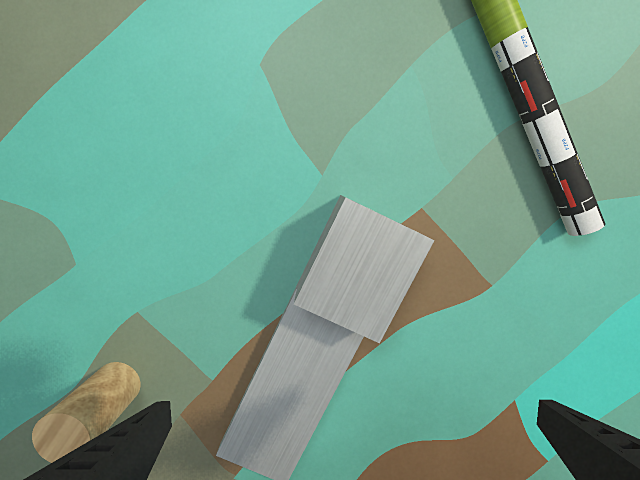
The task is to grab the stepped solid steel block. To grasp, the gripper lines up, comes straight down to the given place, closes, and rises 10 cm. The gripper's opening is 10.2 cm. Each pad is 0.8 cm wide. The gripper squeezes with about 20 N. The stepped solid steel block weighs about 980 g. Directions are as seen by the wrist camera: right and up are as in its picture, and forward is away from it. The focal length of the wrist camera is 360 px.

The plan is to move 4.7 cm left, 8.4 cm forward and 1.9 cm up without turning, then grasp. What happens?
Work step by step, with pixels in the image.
Open fingertips: (146, 297) and (346, 296)
Their height above the table: 1.0 cm
Way in: a finger hits the stepped solid steel block at (359, 306).
Answer: A finger hits the stepped solid steel block on the way in.

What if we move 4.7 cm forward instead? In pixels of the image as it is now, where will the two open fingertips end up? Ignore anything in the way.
(218, 358) and (468, 357)

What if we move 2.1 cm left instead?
(94, 413) and (461, 412)

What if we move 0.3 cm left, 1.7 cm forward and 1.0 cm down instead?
(184, 417) and (497, 415)

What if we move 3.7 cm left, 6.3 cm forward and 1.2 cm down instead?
(147, 374) and (373, 373)

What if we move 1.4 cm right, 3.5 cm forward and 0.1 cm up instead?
(247, 365) and (518, 364)

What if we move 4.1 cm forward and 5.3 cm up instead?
(214, 226) and (474, 226)

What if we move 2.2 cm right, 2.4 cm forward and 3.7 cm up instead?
(262, 273) and (558, 272)

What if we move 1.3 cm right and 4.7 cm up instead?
(217, 243) and (583, 242)
